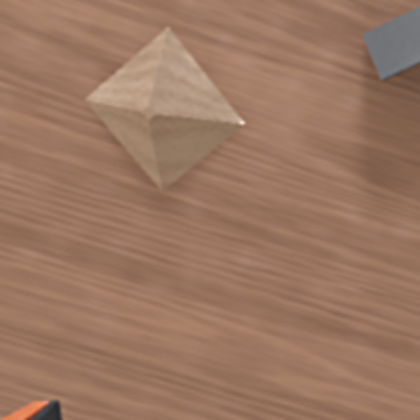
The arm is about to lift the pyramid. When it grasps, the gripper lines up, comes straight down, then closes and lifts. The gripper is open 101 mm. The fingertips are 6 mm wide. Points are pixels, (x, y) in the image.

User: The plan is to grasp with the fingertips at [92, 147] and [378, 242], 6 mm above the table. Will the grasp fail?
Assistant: Yes.
